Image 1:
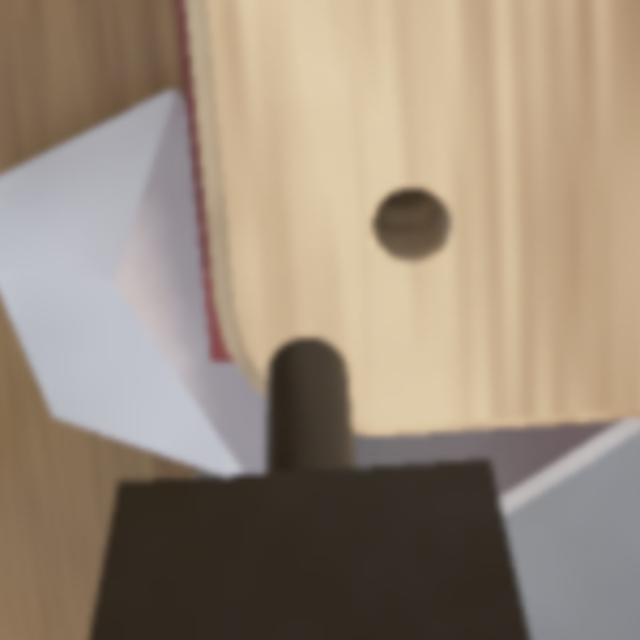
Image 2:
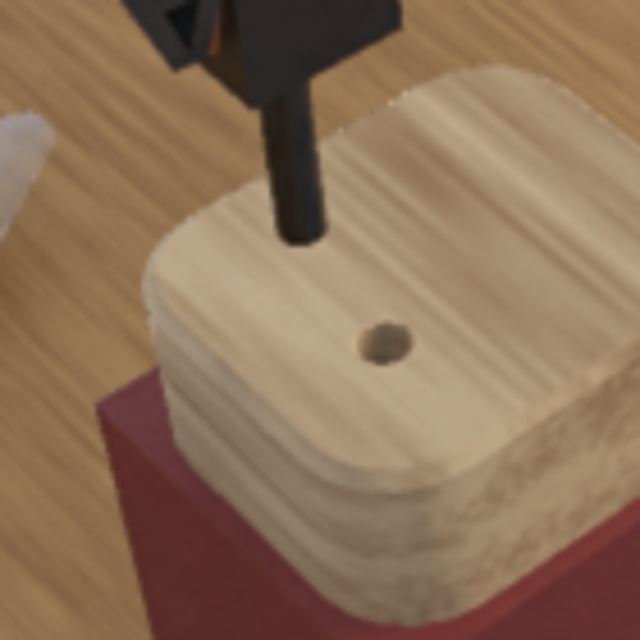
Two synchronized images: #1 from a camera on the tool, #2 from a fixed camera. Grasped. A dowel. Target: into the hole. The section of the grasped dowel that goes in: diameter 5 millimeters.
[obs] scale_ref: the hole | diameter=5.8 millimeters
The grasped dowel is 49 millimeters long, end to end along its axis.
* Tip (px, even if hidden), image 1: (307, 370)
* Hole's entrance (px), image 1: (410, 224)
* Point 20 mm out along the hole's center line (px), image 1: (430, 333)
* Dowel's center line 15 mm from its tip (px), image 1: (310, 493)
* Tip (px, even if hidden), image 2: (302, 231)
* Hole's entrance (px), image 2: (384, 342)
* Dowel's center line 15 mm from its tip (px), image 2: (287, 119)
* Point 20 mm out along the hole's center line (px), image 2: (364, 205)
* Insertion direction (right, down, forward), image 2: [-0.02, 0.71, 0.70]
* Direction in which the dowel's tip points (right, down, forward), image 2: [-0.04, 0.70, 0.71]
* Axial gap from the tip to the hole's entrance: 22 mm
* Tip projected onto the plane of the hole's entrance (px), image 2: (327, 386)
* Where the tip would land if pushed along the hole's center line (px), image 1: (306, 243)
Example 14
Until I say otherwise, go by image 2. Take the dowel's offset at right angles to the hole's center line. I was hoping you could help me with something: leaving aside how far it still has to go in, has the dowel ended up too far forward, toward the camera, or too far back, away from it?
forward
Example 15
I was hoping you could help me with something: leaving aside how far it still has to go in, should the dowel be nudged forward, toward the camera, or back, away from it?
back
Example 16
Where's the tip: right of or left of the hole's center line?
Left
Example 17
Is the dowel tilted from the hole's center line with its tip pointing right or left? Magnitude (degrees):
1° left
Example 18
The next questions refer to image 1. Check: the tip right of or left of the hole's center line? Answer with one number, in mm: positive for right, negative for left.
-8
